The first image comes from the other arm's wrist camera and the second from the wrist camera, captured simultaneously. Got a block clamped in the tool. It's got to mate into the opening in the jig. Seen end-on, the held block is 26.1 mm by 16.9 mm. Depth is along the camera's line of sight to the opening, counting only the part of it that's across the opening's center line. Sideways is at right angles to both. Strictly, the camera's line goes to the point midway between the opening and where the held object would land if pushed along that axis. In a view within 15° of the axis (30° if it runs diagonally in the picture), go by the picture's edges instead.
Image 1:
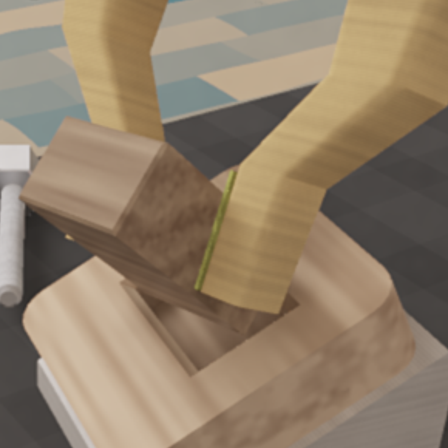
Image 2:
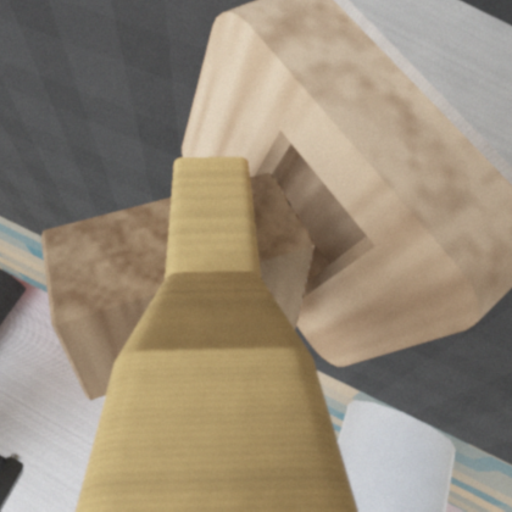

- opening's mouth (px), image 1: (203, 293)
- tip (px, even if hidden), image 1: (216, 275)
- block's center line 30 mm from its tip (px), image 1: (122, 198)
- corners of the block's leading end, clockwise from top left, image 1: (190, 223), (287, 256), (245, 332), (151, 292)
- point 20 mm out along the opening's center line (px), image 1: (164, 219)
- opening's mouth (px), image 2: (292, 224)
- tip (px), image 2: (285, 252)
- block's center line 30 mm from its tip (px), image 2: (123, 302)
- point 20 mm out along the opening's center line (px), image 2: (204, 281)
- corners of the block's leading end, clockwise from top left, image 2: (273, 176), (315, 243), (297, 323), (264, 258)
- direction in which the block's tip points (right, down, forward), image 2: [0.94, -0.23, 0.25]
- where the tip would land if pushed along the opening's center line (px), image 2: (300, 242)
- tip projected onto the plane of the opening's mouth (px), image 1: (223, 288)
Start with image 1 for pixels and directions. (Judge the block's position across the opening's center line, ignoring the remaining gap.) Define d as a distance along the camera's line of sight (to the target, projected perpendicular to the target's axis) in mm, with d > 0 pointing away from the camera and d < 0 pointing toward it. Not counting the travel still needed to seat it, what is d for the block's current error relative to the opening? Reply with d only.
-1.3
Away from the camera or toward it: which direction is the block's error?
Toward the camera.
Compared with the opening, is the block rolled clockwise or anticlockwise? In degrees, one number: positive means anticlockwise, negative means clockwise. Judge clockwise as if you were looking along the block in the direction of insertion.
20
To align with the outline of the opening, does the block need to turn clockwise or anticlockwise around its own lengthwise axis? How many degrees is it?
clockwise, 20°
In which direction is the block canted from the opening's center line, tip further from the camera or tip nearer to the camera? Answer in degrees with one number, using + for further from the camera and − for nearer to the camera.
8
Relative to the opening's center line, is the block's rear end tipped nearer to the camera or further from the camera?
nearer
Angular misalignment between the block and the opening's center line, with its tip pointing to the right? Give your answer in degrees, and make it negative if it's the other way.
16
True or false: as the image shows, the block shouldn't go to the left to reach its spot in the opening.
False
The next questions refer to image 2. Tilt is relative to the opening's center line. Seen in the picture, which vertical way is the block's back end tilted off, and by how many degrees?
Up, 16°
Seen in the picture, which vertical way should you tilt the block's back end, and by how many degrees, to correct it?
Down, 16°
